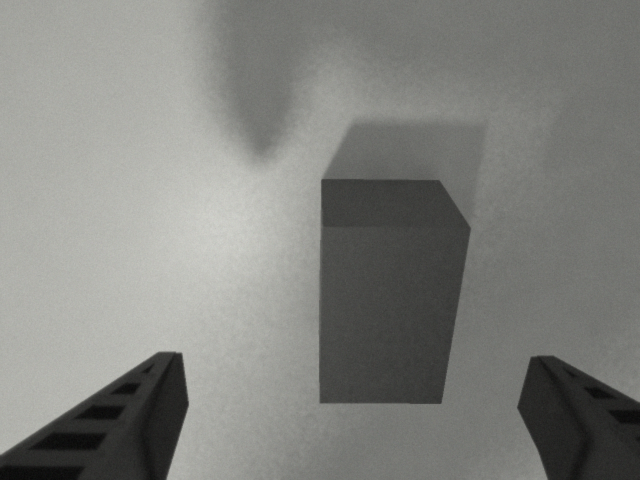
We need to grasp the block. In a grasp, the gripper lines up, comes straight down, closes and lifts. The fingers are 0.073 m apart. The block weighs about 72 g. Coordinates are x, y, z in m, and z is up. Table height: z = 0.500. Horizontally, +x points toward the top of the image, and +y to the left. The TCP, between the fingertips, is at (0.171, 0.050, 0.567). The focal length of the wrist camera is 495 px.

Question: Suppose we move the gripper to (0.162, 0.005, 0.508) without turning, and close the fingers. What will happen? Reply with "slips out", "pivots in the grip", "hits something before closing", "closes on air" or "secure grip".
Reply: hits something before closing

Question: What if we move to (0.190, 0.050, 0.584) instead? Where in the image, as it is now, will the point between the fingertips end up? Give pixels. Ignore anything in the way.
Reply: (367, 369)
